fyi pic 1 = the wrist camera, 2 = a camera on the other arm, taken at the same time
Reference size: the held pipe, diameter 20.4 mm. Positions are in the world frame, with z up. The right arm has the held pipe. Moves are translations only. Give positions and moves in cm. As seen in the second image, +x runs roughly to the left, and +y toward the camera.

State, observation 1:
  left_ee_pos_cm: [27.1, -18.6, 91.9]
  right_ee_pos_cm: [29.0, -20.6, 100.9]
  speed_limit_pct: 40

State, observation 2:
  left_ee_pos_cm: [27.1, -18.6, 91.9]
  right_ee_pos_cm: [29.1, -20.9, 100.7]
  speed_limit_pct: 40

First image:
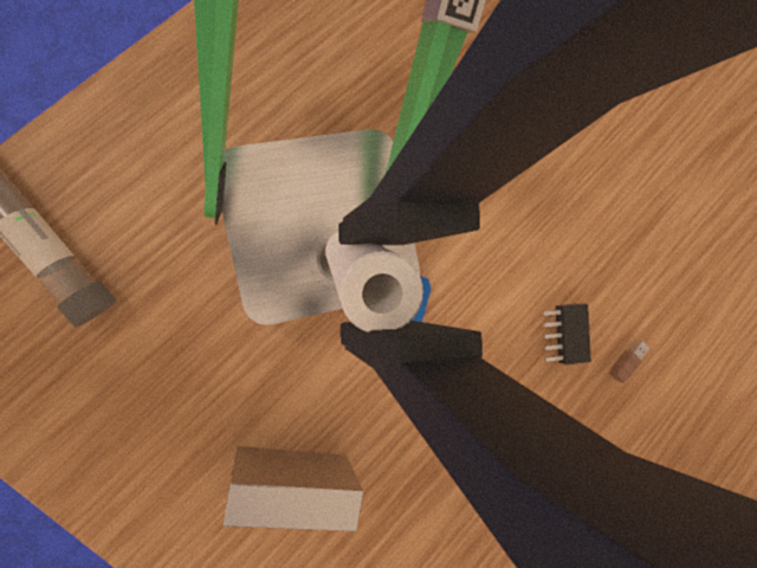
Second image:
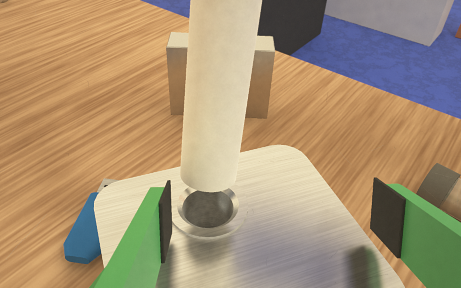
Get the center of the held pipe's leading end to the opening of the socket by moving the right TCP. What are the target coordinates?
[29.1, -21.2, 98.8]
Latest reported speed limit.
40%
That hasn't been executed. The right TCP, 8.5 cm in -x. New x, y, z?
[20.6, -20.9, 100.7]
